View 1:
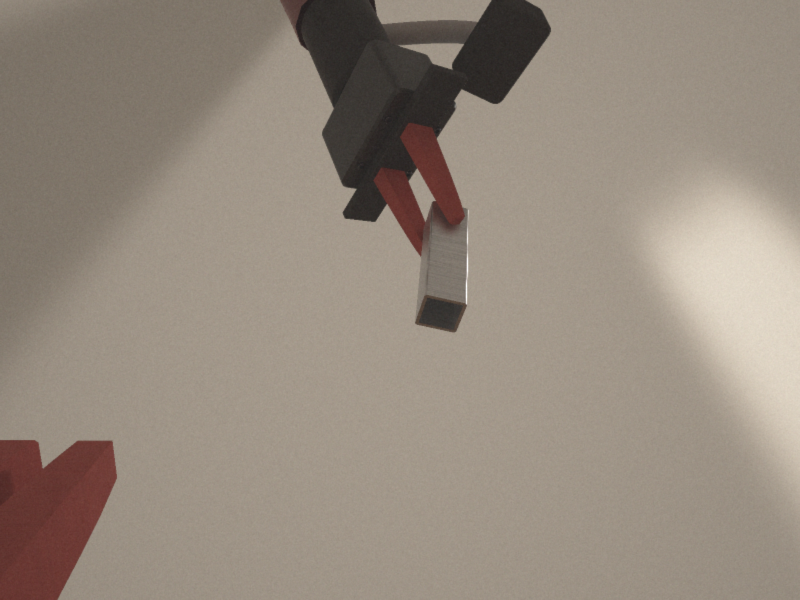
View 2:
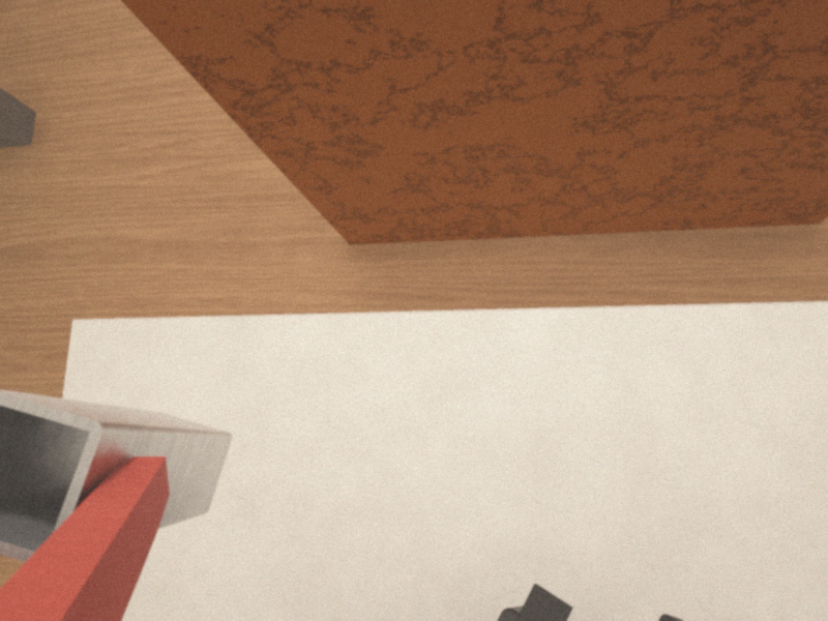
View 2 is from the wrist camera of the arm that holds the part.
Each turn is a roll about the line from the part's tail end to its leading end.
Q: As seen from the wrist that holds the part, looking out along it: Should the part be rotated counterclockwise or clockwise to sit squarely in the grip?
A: Counterclockwise
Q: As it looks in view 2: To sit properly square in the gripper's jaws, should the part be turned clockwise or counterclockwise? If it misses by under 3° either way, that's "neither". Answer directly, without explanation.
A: Counterclockwise
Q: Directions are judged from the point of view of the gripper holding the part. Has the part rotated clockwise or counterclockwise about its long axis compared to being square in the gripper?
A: Clockwise
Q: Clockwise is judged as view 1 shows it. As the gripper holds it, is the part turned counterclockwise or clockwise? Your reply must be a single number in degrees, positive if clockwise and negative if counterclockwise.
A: -16
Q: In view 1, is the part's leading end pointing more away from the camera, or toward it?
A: Toward
